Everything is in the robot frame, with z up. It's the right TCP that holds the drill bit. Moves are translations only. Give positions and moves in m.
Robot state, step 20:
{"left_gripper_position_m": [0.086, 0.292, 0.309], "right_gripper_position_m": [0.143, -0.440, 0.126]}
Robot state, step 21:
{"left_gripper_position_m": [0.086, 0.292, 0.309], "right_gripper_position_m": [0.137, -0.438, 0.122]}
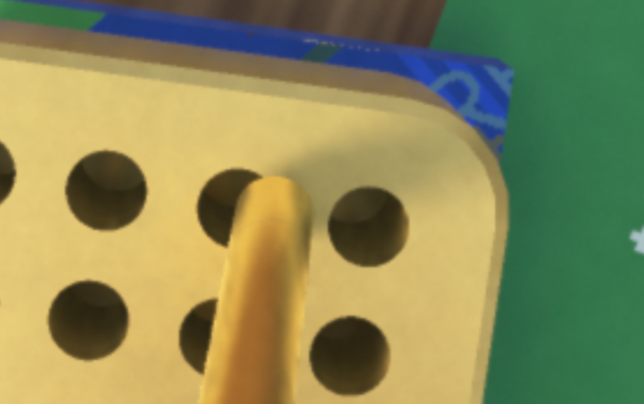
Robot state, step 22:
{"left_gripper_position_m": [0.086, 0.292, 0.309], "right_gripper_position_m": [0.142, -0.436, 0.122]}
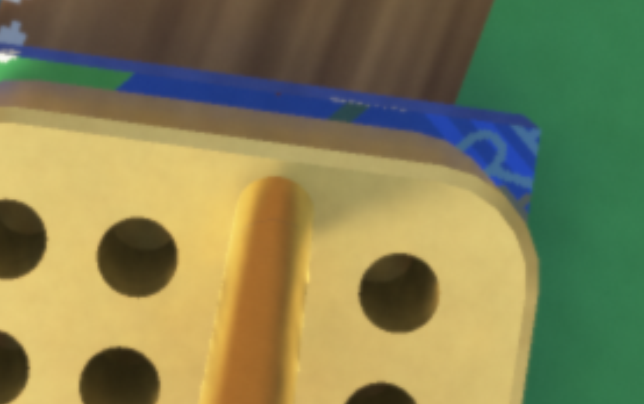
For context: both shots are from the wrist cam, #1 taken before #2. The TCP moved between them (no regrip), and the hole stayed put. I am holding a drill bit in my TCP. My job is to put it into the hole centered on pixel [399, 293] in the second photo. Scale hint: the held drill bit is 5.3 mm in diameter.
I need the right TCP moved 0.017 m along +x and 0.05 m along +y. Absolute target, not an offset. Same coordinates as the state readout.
[0.159, -0.386, 0.122]
